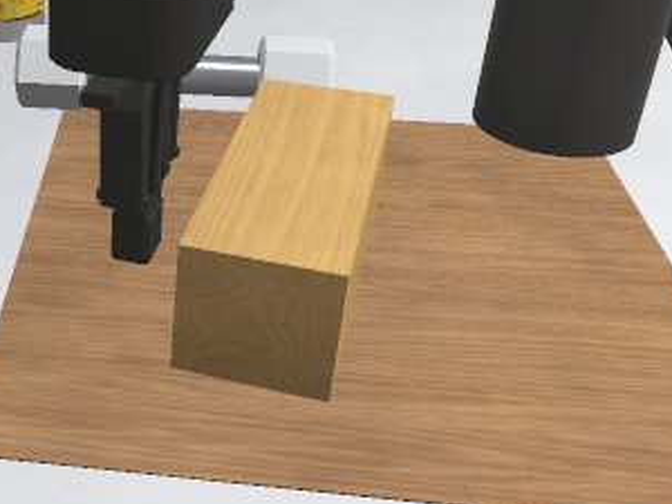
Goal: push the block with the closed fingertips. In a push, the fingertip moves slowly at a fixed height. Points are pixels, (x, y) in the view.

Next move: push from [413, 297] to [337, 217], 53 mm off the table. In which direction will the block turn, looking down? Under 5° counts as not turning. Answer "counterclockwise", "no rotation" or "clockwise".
clockwise
